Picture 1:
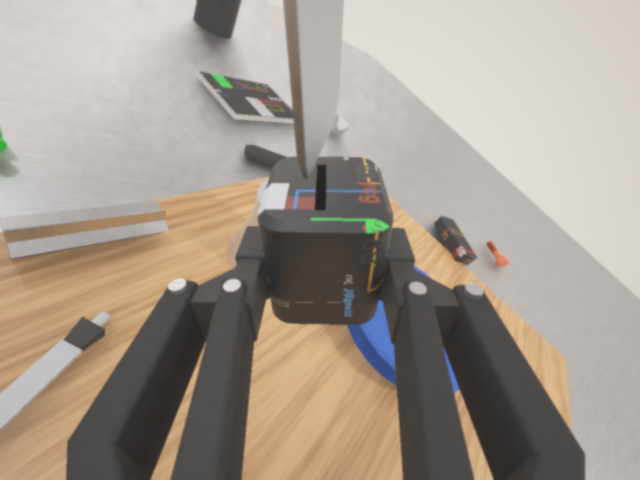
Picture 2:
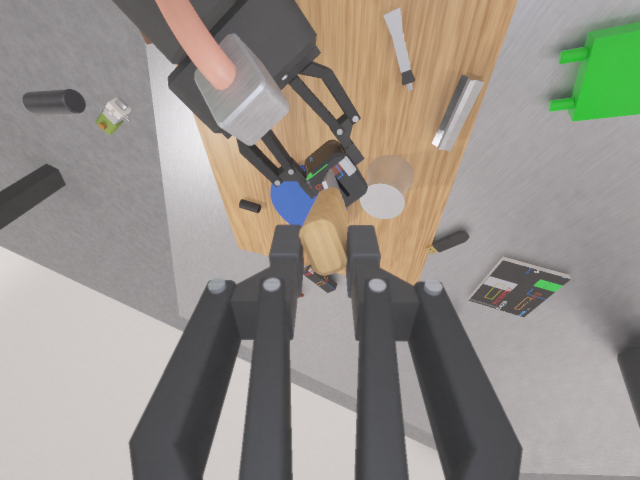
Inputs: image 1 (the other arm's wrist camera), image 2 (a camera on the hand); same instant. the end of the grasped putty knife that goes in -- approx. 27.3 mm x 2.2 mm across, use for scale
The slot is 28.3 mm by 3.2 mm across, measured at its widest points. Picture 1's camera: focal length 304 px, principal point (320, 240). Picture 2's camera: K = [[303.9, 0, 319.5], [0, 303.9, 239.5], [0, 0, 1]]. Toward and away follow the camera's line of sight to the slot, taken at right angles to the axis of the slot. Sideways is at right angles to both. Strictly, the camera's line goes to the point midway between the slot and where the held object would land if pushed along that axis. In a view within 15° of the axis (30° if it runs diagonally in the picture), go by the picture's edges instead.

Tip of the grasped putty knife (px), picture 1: (320, 148)
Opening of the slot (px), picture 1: (321, 184)
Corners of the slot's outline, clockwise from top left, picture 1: (317, 164), (326, 164), (326, 210), (314, 210)
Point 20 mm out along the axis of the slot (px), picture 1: (321, 117)
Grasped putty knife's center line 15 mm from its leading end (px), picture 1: (319, 94)
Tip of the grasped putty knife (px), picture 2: (337, 185)
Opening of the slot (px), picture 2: (338, 183)
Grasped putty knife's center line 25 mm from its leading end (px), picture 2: (336, 191)
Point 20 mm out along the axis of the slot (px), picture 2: (342, 193)
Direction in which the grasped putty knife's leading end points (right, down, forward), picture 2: [0.09, -0.33, 0.94]
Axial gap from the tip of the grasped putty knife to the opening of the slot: 13.5 mm
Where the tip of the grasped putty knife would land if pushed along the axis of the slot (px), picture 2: (335, 178)
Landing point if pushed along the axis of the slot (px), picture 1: (320, 193)
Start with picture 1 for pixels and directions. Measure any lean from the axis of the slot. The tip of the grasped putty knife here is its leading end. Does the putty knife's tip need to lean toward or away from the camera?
It needs to lean toward the camera.
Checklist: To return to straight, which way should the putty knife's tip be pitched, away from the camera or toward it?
The tip should be pitched 17° toward the camera.
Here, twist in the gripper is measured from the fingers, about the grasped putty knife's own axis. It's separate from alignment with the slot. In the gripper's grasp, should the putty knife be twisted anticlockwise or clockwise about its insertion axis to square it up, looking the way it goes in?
Clockwise
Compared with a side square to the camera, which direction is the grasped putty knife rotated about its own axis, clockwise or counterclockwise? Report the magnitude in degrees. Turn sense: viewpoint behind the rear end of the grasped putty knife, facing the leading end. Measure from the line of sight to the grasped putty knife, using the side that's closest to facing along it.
18° clockwise
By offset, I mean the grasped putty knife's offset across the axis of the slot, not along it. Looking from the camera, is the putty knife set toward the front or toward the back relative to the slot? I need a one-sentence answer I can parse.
It is set toward the front.
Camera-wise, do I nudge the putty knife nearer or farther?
farther
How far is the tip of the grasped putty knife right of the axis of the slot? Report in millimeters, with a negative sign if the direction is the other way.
-0.3
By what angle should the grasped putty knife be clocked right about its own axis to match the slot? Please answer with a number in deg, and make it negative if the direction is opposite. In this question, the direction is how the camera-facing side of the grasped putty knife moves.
16
